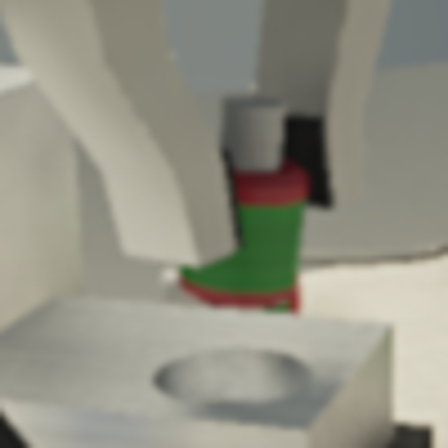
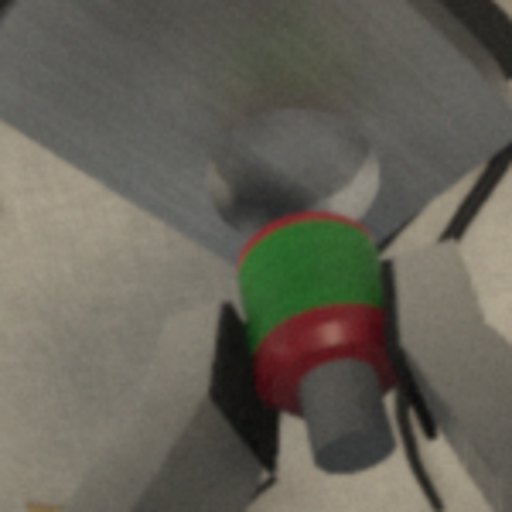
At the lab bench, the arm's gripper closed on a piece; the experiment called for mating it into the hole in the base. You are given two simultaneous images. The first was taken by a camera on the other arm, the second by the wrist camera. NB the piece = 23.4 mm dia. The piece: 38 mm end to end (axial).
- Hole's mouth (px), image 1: (232, 375)
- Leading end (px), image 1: (236, 294)
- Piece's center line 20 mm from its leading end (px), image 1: (245, 196)
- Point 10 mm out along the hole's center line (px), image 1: (230, 328)
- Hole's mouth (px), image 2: (293, 182)
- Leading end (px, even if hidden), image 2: (304, 255)
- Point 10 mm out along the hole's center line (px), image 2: (296, 217)
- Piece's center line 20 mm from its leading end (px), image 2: (328, 349)
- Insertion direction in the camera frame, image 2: [-0.10, -0.70, 0.71]
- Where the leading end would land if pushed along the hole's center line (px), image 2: (297, 191)
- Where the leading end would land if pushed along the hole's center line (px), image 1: (239, 378)
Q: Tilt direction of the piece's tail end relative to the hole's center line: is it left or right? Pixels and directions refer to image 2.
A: Right
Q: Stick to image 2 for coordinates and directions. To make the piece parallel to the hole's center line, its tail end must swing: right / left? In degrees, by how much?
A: 6.2° left
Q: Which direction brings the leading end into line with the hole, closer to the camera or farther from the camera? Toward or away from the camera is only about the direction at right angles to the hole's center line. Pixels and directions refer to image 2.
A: Closer
